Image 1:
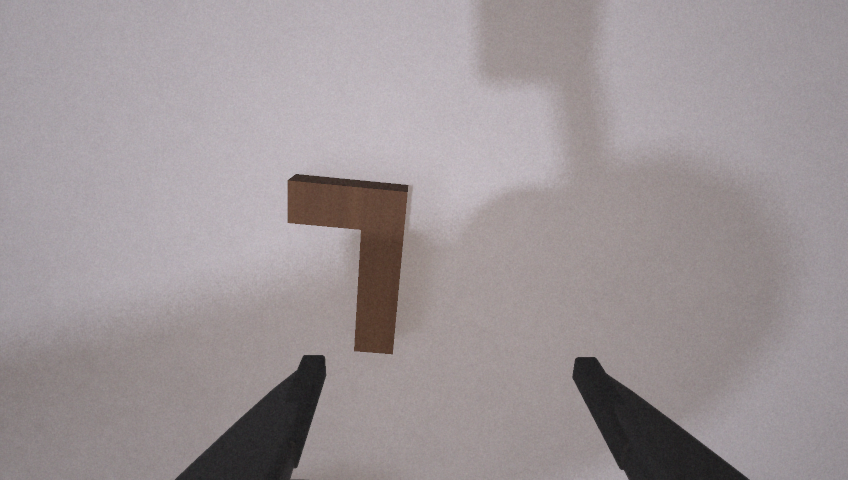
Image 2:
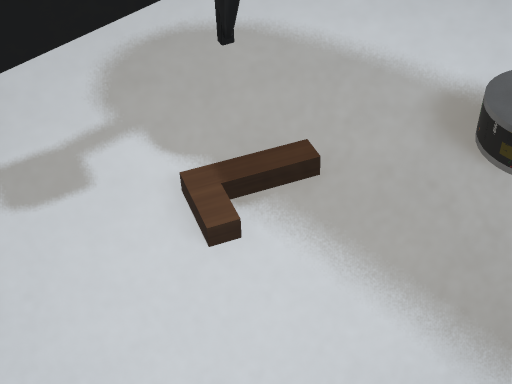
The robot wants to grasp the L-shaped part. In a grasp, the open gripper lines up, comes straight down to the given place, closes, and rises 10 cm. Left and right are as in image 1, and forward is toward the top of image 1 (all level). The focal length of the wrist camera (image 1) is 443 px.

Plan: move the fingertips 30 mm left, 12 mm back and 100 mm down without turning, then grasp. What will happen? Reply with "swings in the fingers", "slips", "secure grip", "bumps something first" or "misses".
secure grip

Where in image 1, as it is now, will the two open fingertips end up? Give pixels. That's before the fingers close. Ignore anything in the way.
(306, 266) and (445, 267)

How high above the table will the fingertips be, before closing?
10 mm
